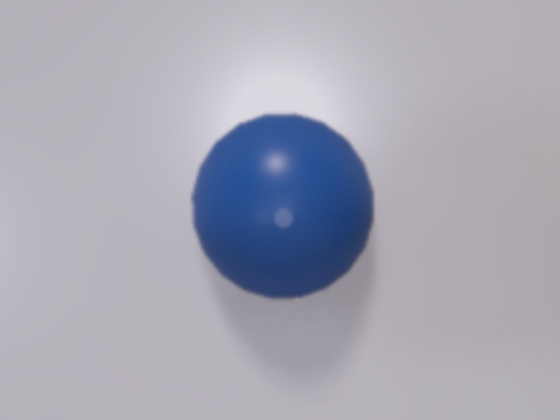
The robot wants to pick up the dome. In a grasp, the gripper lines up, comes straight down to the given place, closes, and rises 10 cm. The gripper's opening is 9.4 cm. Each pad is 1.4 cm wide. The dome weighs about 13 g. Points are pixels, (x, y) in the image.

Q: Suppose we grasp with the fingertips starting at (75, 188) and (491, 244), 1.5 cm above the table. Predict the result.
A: It slips out of the fingers as they lift.
